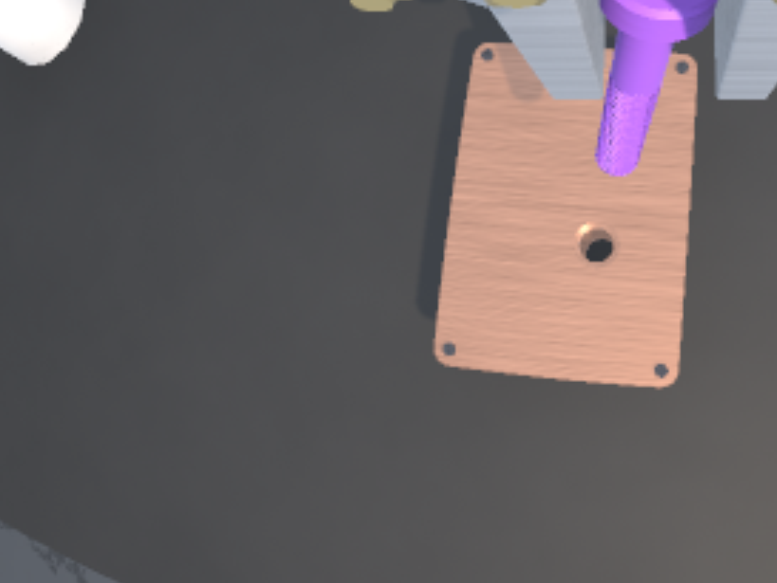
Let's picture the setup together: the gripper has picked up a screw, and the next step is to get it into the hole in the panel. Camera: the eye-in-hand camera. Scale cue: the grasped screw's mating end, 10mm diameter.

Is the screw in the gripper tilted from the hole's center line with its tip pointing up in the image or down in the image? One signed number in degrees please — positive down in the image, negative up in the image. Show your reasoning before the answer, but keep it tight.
Tip at (617, 157)
50 mm back along its center line: (648, 26)
If it were straight, that would be at (601, 76)
The difference has a component of 53.7 px up in the image
At about 5.64 px/mm, that's 53.7 / 5.64 = 9.5 mm
Its tail end leans asin(9.5 / 50) = 11° that way, so its tip points down in the image
So: +11
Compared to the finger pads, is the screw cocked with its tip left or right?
left
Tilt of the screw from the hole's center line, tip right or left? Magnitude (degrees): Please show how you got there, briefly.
Tip at (617, 157)
50 mm back along its center line: (648, 26)
If it were straight, that would be at (601, 76)
The difference has a component of 45.9 px right
At about 6.13 px/mm, that's 45.9 / 6.13 = 7.5 mm
Its tail end leans asin(7.5 / 50) = 9° that way, so its tip points left
So: 9° left
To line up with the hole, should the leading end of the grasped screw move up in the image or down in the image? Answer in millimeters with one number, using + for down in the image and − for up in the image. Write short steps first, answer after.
Tip at (617, 157), hole at (596, 244)
Gap along the axis ≈ 77.9 mm
Pushed straight in, it lands at (629, 219)
Its miss has a component of 25.8 px up in the image
Scale that way ≈ 3.04 px/mm
Offset = 25.8 / 3.04 = 8.5 mm
So: +8.5
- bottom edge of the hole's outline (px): (596, 261)
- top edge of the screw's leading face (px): (617, 138)
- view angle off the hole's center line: 9°
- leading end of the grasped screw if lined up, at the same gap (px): (568, 194)
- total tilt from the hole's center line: 14°
